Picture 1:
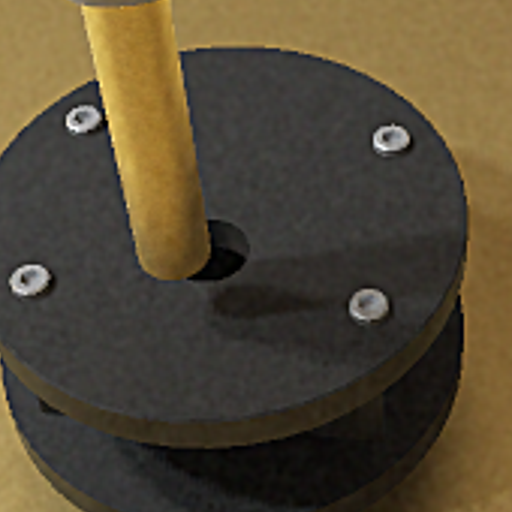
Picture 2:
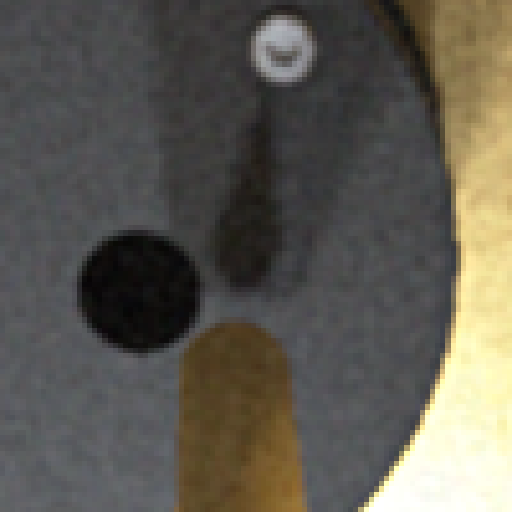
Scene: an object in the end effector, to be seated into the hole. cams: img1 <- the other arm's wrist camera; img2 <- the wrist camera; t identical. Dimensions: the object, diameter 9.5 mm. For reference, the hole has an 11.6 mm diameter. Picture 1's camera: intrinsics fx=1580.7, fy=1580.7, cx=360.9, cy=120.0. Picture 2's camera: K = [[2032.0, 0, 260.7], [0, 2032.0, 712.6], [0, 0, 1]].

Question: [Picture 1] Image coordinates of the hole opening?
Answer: (208, 250)
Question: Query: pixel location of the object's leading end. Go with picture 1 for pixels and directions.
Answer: (175, 255)
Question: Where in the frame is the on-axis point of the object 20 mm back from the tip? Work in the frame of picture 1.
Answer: (156, 159)
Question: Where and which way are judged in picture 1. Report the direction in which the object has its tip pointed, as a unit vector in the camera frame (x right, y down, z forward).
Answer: [0.03, 0.65, 0.76]
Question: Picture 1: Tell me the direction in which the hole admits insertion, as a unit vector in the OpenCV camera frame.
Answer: [0.02, 0.71, 0.71]
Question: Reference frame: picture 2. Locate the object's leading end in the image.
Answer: (234, 369)
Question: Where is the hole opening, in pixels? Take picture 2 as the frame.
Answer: (139, 293)
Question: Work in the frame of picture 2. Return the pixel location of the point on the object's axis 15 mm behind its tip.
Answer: (237, 430)
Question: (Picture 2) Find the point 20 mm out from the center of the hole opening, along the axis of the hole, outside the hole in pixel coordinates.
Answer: (114, 362)
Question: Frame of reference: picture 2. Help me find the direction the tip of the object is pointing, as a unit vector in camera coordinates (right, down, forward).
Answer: [-0.03, -0.48, 0.88]
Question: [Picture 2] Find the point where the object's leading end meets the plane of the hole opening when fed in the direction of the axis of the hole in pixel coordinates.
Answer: (241, 334)
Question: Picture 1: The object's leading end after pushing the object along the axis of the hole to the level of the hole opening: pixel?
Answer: (183, 303)
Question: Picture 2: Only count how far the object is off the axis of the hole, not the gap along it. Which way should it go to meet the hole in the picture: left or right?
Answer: Left
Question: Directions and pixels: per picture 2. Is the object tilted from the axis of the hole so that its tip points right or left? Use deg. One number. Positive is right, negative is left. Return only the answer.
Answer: -4
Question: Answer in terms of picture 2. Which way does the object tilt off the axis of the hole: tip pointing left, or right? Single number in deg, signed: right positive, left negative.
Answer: -4
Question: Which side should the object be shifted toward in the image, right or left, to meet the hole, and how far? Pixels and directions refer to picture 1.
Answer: Right, 4.6 mm
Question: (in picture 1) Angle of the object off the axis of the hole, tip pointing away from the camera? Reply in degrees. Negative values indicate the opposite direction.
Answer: +4
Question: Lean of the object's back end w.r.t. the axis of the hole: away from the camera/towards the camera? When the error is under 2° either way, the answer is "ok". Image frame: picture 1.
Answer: Towards
